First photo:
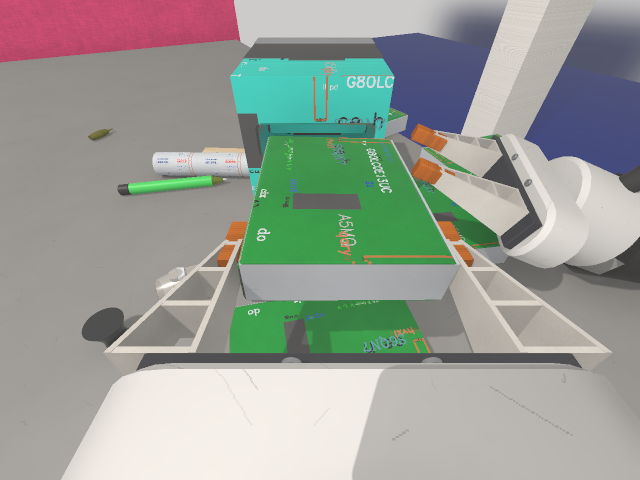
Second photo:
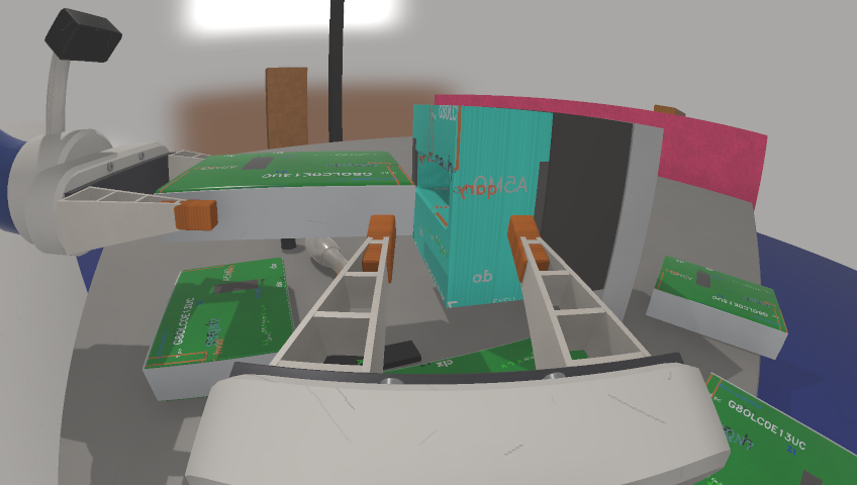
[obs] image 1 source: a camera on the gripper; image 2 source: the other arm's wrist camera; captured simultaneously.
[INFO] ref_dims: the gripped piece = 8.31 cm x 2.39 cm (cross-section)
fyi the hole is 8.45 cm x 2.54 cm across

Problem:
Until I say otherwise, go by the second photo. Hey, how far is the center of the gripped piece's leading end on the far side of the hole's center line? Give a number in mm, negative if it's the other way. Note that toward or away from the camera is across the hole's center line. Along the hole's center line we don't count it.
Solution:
-8.5
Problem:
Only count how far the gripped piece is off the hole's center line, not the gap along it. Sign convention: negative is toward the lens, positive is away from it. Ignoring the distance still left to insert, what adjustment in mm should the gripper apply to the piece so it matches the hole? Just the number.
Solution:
8.5
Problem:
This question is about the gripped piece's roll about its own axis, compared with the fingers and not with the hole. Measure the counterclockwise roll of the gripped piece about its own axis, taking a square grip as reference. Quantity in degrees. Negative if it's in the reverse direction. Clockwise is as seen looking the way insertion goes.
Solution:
-2
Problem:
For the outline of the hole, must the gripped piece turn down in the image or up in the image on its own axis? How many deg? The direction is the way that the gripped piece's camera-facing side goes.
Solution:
Up, 2°
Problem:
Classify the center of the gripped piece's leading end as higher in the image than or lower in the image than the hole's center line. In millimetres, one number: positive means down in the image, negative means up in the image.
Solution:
1.5
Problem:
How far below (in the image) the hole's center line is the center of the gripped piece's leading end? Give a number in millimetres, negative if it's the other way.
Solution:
1.5
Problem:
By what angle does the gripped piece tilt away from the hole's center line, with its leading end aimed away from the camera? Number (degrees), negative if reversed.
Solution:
3
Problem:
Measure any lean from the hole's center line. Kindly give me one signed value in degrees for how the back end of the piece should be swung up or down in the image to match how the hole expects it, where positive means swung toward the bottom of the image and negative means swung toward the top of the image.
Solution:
+2°
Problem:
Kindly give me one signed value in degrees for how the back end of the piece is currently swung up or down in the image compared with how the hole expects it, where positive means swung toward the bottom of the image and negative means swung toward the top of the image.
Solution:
-2°
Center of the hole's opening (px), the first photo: (317, 142)
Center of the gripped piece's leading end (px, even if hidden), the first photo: (329, 154)
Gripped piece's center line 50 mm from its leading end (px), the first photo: (334, 194)
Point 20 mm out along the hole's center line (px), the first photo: (316, 155)
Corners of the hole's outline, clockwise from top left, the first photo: (256, 125), (376, 125), (372, 158), (262, 158)
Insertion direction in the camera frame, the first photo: [0.00, -0.70, 0.71]
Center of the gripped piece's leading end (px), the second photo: (397, 185)
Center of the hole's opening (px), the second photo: (428, 182)
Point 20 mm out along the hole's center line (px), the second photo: (393, 183)
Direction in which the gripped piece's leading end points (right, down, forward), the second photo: [0.97, -0.03, 0.25]
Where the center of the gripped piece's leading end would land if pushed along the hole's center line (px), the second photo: (431, 184)
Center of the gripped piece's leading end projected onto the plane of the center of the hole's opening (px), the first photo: (328, 141)
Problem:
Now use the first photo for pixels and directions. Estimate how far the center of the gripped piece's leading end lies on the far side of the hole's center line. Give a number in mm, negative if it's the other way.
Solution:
-0.2
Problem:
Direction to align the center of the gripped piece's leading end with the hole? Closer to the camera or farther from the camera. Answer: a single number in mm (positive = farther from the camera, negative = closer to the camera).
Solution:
0.2
